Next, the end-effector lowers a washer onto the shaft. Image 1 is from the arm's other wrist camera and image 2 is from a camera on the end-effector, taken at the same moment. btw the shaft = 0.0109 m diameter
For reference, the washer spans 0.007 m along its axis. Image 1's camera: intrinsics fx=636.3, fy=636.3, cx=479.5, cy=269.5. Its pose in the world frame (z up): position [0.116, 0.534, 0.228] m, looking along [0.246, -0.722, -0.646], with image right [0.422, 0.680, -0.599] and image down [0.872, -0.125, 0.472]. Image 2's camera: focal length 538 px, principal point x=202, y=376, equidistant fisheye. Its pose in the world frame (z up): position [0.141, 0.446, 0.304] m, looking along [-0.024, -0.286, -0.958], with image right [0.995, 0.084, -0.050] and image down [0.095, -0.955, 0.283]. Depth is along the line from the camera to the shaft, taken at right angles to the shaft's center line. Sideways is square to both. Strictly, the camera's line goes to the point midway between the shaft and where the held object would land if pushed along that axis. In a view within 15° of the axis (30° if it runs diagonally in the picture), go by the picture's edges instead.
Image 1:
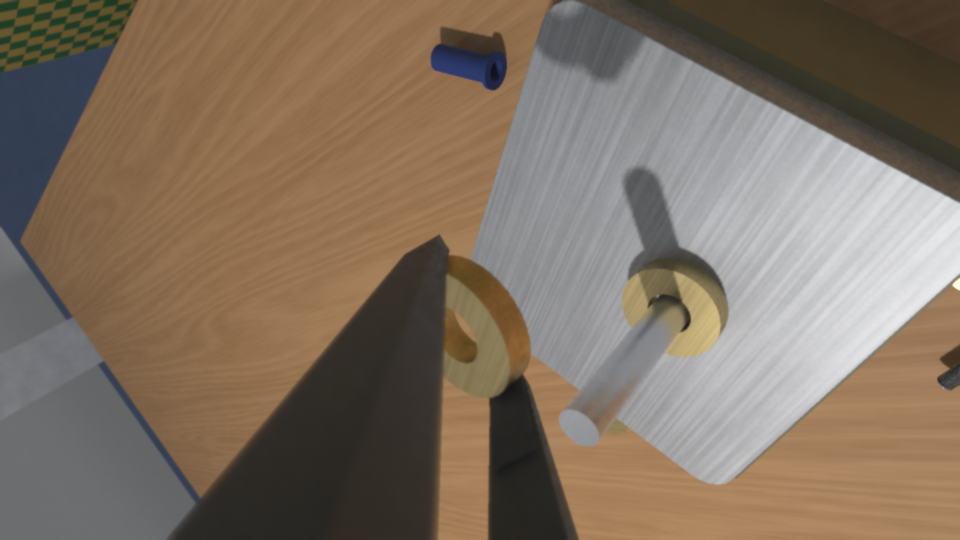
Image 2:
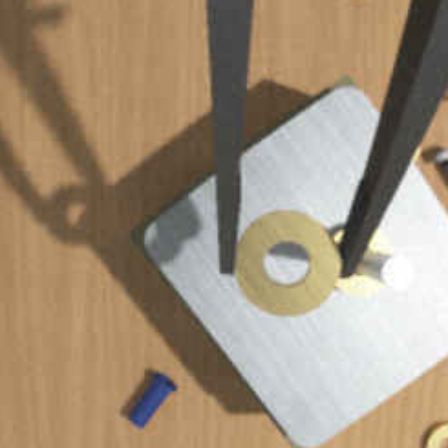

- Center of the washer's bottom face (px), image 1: x=475, y=319
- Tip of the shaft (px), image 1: x=578, y=428
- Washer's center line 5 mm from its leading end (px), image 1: x=459, y=331
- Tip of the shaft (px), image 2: x=398, y=273
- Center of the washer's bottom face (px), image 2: x=286, y=261
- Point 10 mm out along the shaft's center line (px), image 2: x=408, y=276
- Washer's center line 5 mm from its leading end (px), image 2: x=287, y=263
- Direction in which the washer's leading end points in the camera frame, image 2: [0.10, -0.36, 0.93]
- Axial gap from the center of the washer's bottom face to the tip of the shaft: 13 mm
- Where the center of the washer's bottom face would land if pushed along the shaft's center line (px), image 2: x=282, y=258
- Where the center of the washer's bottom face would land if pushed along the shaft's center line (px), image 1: x=512, y=287

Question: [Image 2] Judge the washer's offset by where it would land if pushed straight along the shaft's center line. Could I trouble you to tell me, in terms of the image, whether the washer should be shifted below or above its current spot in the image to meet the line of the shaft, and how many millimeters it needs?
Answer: Below, 3 mm

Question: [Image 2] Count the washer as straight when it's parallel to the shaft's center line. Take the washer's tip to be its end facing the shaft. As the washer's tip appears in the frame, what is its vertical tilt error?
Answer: Tip tilted up

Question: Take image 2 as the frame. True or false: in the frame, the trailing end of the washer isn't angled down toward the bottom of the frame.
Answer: False

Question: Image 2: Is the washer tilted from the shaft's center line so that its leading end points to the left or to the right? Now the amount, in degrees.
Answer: 3° right

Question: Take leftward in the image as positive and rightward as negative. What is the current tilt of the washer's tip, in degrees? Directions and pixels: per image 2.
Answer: -3°

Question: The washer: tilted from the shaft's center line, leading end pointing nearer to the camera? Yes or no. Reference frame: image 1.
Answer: Yes

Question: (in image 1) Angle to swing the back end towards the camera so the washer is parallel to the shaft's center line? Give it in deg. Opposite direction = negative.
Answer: 3
